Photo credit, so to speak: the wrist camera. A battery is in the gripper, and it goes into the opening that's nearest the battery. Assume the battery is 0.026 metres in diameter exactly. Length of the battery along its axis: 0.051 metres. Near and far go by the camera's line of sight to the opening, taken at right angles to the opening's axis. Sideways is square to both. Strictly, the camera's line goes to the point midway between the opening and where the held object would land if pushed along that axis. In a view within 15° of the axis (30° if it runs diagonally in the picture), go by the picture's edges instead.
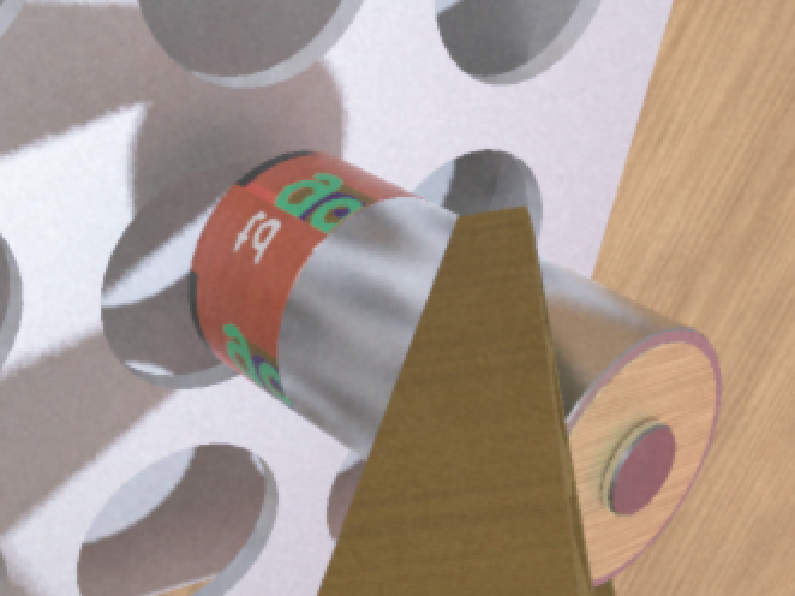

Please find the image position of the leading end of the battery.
[286, 263]
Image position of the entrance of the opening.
[218, 280]
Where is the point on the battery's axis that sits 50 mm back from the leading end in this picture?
[633, 465]
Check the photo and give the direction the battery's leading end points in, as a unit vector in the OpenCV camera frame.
[-0.70, -0.42, 0.58]
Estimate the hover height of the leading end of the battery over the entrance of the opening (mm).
8 mm
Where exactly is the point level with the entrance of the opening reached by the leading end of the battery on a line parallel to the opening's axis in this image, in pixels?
[246, 231]
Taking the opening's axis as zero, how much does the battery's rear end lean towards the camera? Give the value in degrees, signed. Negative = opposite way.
0
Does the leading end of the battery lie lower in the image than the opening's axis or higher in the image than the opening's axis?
higher
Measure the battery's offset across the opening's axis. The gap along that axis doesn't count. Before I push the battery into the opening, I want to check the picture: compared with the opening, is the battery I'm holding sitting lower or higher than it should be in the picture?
higher
